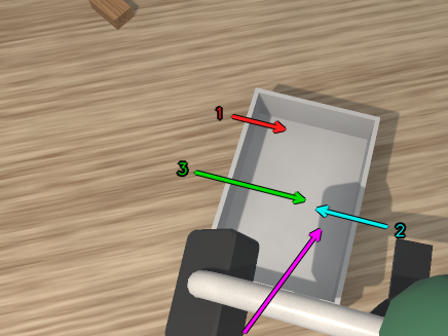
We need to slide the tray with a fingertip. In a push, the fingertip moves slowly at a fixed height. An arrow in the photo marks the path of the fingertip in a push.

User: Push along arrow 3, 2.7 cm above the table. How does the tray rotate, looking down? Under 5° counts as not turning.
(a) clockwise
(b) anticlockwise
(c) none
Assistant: c

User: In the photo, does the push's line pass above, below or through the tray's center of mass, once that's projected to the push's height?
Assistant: Through it

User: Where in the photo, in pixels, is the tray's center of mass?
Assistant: (292, 201)

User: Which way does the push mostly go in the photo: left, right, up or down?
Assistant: right

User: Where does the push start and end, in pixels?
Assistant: From (196, 172) to (303, 199)
